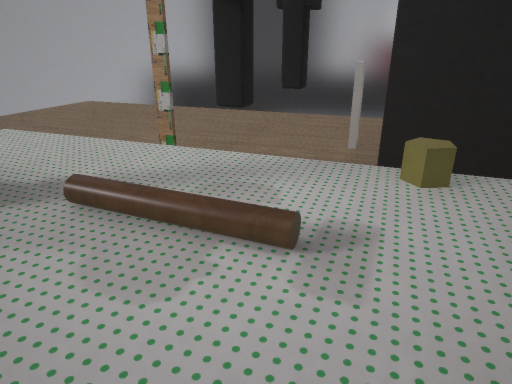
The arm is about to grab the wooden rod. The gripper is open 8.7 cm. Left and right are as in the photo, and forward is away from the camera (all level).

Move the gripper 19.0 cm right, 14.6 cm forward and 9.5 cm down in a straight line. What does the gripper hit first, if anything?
The pentagonal plastic block
